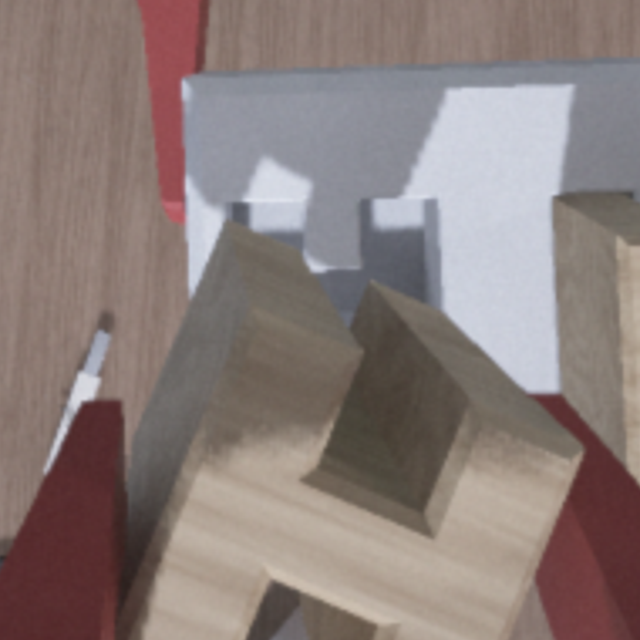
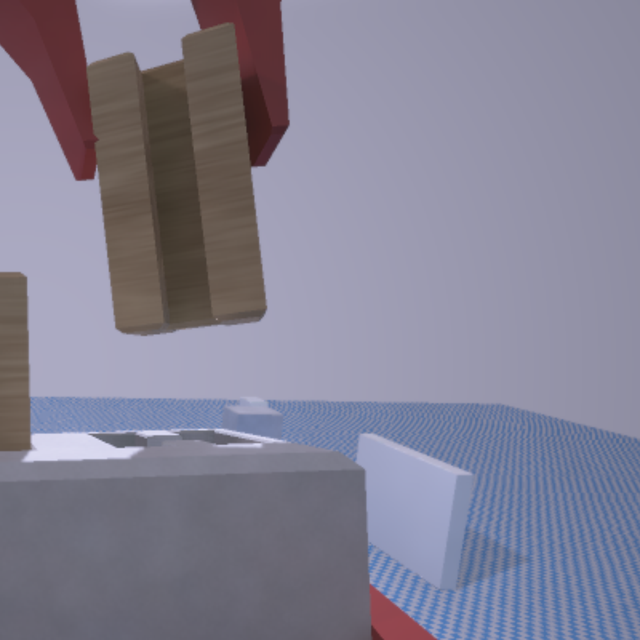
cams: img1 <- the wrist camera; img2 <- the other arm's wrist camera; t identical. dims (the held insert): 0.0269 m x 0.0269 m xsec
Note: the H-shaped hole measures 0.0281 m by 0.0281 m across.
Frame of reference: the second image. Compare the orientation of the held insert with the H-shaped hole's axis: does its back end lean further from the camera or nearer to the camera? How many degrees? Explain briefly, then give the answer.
Tip at (195, 327)
50 mm back along its center line: (167, 84)
If it were straight, that would be at (187, 84)
The difference has a component of 4.1 px nearer to the camera
At about 2.28 px/mm, that's 4.1 / 2.28 = 1.8 mm
Its back end leans asin(1.8 / 50) = 2° that way, so its tip points further from the camera
Answer: 2° nearer
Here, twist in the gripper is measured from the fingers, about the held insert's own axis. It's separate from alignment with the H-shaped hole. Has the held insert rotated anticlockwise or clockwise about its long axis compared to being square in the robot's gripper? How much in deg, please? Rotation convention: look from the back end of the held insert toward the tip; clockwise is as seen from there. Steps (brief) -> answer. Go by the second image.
Across its tip, its midline runs from (134, 334) to (259, 319)
Square in the fingers, that would run from (135, 333) to (253, 321)
So it's rolled about 24° clockwise
Answer: 24° clockwise
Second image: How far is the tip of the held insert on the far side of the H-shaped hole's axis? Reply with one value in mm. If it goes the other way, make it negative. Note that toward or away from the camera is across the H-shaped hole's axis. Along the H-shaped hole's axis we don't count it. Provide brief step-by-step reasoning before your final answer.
Tip at (195, 327), H-shaped hole at (172, 437)
Gap along the axis ≈ 21.9 mm
Pushed straight in, it lands at (198, 435)
Its miss has a component of 2.1 px further from the camera
Scale that way ≈ 0.47 px/mm
Offset = 2.1 / 0.47 = 4.5 mm
Answer: 4.5
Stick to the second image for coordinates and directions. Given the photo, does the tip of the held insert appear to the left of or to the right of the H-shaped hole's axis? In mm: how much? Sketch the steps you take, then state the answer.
Tip at (195, 327), H-shaped hole at (172, 437)
Gap along the axis ≈ 21.9 mm
Pushed straight in, it lands at (198, 435)
Its miss has a component of 26.2 px to the right
Scale that way ≈ 5.19 px/mm
Offset = 26.2 / 5.19 = 5.0 mm
Answer: 5.0 mm right
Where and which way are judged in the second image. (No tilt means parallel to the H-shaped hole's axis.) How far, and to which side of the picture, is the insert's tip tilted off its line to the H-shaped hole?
5° to the right
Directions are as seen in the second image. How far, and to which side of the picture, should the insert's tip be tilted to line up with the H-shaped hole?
5° to the left
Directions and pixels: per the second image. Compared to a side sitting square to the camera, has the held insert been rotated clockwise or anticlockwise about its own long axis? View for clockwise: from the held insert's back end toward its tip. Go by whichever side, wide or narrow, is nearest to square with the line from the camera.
Clockwise
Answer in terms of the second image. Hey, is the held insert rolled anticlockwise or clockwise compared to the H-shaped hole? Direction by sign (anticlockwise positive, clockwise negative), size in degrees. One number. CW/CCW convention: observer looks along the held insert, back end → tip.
-25
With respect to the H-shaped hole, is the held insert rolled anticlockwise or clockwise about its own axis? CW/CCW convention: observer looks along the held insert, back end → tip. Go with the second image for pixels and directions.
Clockwise
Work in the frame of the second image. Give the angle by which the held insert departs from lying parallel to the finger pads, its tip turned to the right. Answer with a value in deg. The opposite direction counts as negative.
1
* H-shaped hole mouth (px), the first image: (334, 308)
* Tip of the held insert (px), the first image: (287, 372)
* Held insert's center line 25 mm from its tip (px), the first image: (310, 437)
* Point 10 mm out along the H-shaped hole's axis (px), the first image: (337, 325)
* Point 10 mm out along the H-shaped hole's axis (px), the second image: (170, 386)
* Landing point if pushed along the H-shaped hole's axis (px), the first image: (287, 329)
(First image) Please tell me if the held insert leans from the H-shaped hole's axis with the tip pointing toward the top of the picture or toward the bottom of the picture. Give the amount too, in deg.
1° down
